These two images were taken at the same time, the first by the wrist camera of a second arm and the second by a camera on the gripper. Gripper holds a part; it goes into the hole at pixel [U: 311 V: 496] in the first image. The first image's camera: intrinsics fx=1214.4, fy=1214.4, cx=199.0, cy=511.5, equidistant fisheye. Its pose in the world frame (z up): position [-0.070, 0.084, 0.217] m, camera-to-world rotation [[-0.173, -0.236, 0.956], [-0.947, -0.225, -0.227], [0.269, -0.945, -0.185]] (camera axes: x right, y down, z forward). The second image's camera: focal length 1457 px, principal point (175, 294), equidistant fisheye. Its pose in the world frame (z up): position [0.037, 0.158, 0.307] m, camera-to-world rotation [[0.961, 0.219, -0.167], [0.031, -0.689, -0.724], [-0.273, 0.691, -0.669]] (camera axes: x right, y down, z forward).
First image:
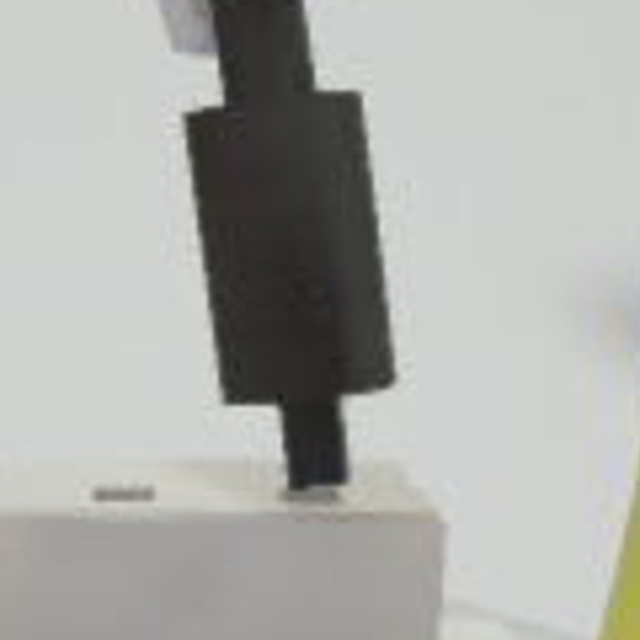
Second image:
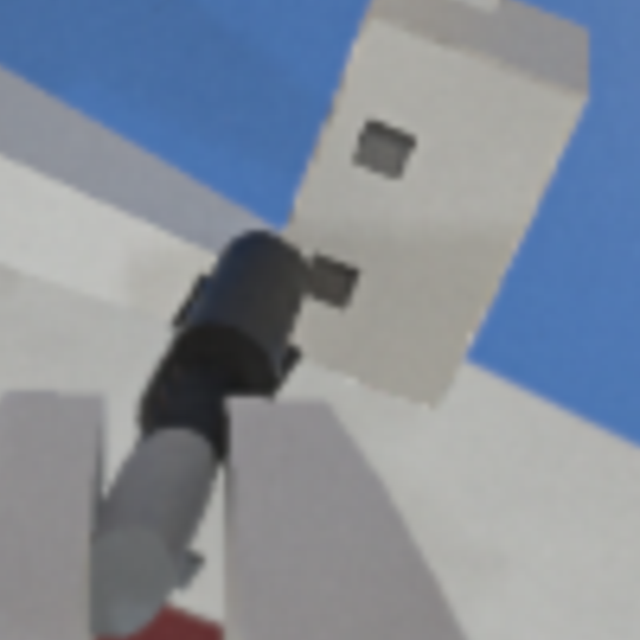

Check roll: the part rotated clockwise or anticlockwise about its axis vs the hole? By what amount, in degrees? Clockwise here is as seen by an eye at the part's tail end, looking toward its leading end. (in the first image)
Hard to tell from this view: somewhere between 30° clockwise and 3° anticlockwise. I'd look again from closer, or from another side.
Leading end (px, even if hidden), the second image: (261, 270)
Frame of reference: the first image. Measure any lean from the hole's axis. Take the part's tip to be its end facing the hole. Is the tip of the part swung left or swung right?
It's swung right.
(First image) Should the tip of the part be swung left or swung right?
It should be swung left.
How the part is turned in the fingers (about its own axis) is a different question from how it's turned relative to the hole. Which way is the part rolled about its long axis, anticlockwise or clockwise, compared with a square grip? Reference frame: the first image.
Clockwise
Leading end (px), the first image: (320, 481)
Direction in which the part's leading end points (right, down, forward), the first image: [0.14, 0.96, 0.23]
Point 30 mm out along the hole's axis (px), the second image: (271, 449)
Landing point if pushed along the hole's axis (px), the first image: (319, 515)
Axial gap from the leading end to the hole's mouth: 2.8 mm
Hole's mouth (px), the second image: (329, 281)
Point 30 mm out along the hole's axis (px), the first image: (319, 141)
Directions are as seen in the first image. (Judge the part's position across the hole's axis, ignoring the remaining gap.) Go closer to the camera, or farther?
Farther.
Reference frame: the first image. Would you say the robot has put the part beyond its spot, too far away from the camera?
No
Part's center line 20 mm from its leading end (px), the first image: (288, 230)
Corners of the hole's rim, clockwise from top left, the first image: (278, 488), (338, 489), (345, 503), (282, 502)
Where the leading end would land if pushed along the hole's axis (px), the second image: (266, 257)
